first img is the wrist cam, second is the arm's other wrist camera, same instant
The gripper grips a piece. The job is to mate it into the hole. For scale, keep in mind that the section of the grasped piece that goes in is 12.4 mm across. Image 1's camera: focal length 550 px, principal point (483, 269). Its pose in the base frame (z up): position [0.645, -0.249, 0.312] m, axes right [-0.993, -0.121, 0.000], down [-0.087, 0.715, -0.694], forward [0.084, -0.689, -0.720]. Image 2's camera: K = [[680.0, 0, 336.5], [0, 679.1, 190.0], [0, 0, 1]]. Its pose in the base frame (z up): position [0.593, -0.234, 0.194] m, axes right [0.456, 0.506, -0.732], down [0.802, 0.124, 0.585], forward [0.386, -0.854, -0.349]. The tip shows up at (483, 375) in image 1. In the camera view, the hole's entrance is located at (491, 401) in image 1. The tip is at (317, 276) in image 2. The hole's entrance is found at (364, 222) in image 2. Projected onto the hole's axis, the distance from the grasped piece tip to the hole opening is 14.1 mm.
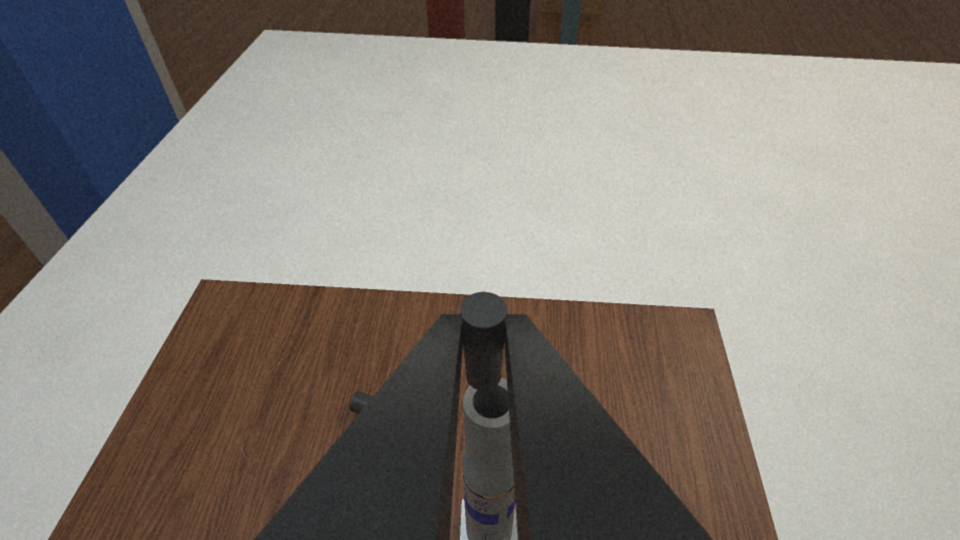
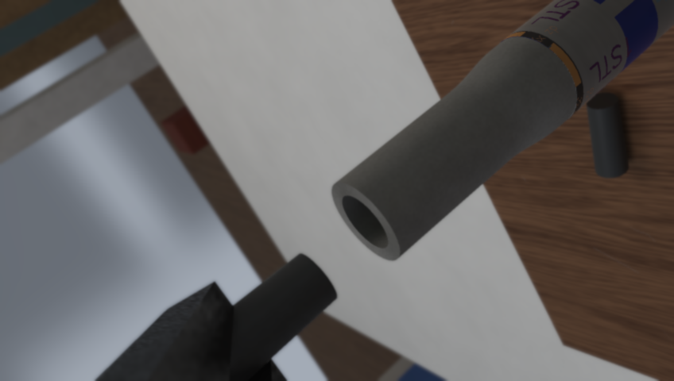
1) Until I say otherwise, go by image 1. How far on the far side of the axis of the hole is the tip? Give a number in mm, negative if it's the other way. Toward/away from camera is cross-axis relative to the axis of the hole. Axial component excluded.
+1.1
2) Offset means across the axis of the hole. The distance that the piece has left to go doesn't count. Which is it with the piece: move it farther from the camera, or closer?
Move it closer to the camera, 1.1 mm.
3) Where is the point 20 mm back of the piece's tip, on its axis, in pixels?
(483, 338)
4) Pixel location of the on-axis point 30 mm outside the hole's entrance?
(492, 349)
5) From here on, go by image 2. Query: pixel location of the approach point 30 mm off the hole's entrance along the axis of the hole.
(248, 319)
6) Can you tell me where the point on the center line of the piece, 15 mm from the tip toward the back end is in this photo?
(258, 326)
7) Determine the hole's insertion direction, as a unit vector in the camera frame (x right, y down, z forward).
[0.73, -0.58, 0.35]
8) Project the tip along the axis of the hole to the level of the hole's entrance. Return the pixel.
(369, 232)
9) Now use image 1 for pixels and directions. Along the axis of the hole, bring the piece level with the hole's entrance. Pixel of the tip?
(483, 398)
